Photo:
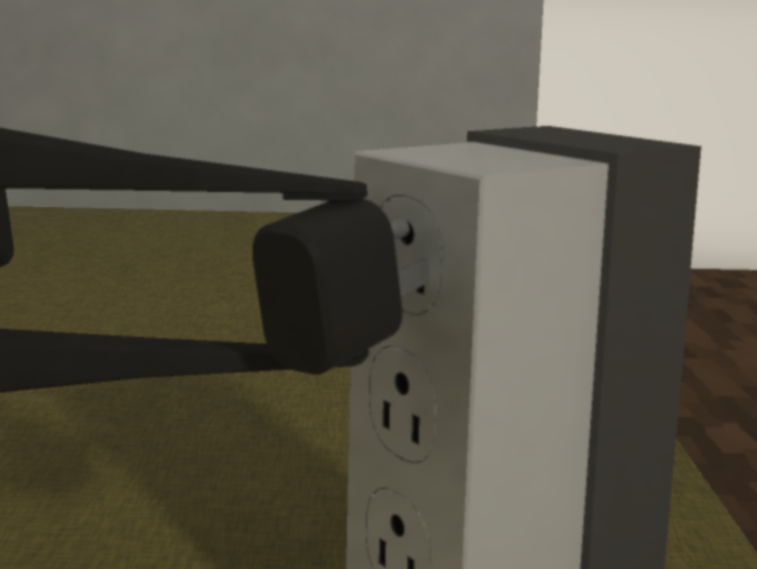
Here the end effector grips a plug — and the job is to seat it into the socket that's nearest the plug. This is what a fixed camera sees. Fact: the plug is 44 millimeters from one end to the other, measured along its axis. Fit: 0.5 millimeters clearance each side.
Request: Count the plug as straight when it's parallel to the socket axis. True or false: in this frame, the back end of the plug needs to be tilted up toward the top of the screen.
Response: True

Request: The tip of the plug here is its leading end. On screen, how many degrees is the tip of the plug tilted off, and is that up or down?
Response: 11.1°, up

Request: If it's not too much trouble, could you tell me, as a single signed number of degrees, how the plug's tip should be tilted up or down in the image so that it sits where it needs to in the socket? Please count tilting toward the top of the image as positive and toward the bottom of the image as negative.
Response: -11.1°

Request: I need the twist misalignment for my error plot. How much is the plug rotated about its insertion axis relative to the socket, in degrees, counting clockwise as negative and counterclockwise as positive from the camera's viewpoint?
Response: 3.2°

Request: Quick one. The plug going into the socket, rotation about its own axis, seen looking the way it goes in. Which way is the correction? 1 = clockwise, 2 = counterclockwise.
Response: 1

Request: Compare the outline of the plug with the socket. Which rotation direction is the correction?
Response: Clockwise

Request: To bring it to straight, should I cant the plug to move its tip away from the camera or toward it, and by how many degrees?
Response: Tip toward the camera, 10.8°

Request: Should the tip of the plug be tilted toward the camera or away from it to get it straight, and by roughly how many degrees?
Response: Toward the camera, 10.8°

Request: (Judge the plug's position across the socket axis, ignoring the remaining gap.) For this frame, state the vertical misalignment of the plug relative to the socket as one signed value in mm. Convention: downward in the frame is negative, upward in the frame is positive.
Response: +1.8 mm

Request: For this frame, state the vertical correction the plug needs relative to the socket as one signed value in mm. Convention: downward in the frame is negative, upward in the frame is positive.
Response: -1.8 mm

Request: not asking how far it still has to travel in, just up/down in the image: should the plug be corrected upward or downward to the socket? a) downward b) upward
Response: a

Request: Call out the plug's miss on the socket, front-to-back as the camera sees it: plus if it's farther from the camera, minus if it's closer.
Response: -3.8 mm
